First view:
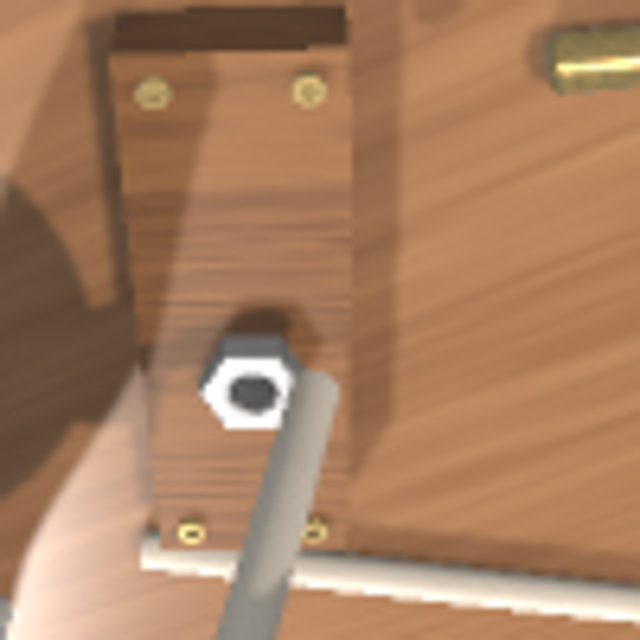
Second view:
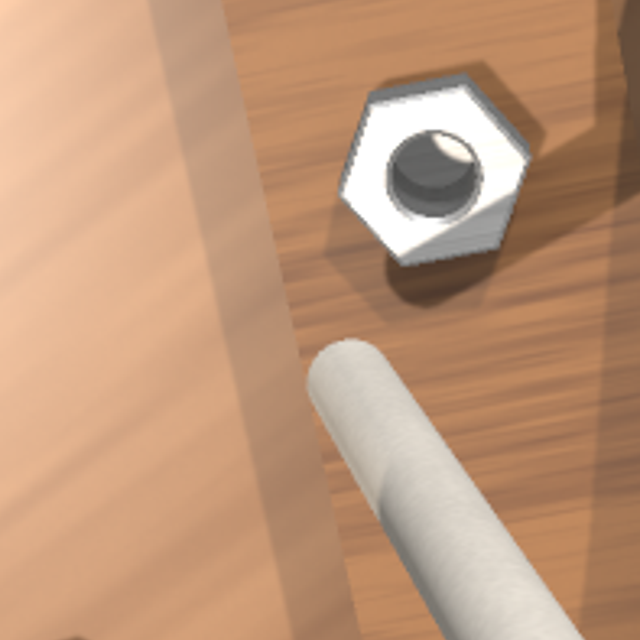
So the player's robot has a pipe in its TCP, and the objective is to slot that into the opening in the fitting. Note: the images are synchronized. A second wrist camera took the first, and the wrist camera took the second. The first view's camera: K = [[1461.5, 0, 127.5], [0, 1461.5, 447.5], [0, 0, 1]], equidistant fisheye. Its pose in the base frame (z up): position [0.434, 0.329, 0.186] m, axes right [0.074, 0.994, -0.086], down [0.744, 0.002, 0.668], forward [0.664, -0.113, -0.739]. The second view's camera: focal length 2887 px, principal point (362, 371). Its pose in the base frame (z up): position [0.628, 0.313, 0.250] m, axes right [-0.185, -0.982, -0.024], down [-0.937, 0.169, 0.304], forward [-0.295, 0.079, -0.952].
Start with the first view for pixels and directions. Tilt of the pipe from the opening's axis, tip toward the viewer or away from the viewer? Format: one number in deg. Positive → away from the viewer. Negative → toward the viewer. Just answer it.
-2.1
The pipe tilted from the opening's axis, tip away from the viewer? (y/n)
no
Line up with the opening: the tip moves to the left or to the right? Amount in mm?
left, 8.8 mm
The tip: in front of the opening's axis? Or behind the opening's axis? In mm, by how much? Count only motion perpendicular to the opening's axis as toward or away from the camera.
in front, 12.0 mm
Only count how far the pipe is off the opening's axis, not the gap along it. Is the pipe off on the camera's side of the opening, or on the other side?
the camera's side
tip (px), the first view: (314, 389)
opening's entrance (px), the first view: (253, 394)
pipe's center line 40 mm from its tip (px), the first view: (253, 612)
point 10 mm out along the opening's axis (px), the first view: (251, 439)
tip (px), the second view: (349, 381)
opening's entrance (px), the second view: (433, 178)
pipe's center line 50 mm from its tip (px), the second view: (470, 572)
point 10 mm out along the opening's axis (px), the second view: (433, 208)
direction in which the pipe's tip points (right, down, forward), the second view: [-0.15, -0.24, 0.96]
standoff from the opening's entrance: 13.1 mm
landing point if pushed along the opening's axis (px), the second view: (353, 333)
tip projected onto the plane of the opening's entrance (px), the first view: (313, 330)
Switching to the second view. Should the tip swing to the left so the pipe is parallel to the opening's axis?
no
